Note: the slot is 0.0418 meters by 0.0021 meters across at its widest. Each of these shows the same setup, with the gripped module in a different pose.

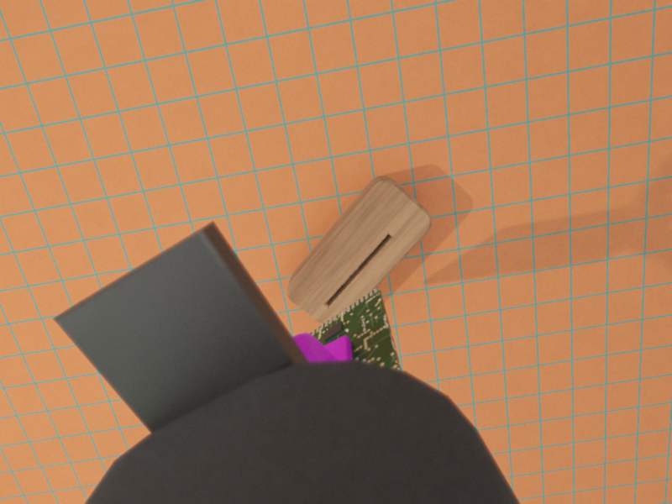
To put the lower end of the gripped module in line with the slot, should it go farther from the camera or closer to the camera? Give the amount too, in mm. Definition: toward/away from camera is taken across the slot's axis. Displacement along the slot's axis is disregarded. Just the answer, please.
closer, 8.0 mm
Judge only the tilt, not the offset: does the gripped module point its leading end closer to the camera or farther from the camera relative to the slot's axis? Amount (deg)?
0°
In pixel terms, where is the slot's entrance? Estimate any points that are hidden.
(358, 271)

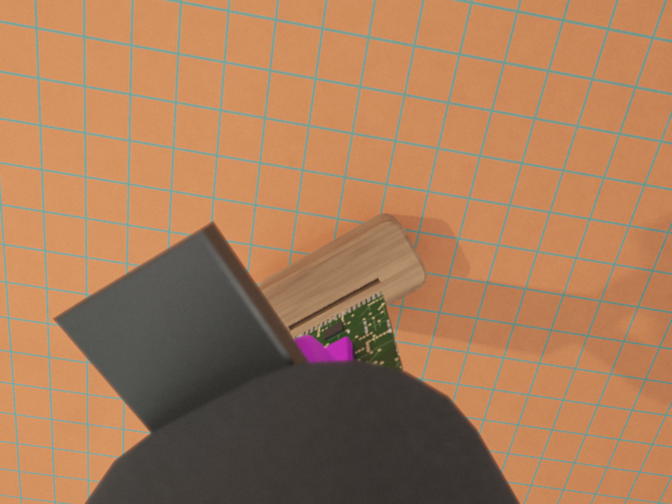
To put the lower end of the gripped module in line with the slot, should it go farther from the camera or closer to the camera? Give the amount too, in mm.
0.0 mm
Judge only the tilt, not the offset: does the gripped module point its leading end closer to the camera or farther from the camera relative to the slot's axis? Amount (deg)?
0°
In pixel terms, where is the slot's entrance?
(333, 305)
